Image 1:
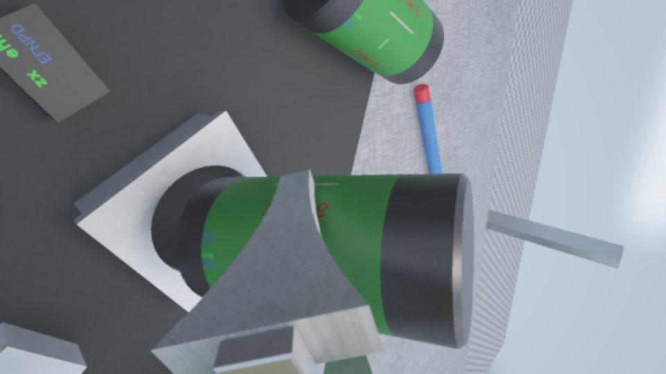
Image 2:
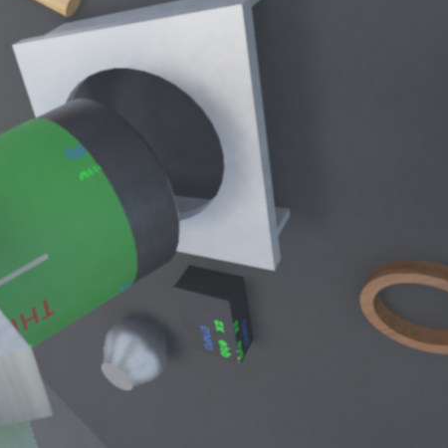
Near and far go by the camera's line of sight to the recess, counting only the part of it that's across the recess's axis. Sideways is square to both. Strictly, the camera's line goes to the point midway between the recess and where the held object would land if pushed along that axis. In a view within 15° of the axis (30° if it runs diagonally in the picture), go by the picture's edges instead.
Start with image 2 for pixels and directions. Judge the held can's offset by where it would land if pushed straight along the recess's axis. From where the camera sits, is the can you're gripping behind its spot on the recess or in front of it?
In front

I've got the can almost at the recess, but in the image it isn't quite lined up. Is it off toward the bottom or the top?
bottom

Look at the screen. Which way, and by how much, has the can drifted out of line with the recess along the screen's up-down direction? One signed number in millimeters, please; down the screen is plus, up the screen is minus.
+3 mm

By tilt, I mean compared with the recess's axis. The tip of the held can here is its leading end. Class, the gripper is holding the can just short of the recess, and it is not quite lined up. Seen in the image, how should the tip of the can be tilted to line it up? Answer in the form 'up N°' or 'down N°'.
up 14°

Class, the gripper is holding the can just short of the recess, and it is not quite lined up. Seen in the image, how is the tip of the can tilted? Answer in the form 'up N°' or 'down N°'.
down 14°

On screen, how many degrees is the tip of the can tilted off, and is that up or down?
14°, down

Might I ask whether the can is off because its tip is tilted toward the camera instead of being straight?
Yes

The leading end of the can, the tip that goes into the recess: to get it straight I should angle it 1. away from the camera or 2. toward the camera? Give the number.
1
